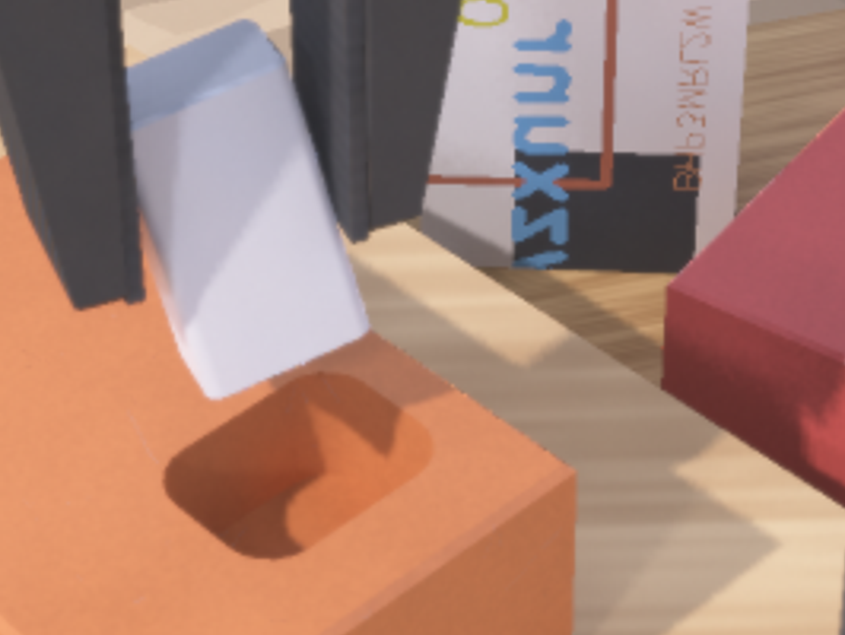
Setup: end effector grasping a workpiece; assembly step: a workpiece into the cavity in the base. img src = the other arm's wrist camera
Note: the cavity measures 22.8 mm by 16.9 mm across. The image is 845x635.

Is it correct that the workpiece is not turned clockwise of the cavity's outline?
No

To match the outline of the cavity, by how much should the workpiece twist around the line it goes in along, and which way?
Anticlockwise, 21°.

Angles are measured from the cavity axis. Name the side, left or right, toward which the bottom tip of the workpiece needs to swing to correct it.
left

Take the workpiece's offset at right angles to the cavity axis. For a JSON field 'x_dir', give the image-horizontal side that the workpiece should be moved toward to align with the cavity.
right

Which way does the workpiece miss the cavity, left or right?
left

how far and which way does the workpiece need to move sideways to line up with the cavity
1.5 mm right

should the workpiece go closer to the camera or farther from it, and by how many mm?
closer to the camera, 4.2 mm

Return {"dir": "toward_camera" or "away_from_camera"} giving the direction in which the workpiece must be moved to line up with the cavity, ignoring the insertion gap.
{"dir": "toward_camera"}

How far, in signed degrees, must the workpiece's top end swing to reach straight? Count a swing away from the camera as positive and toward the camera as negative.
-5°

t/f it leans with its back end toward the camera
false
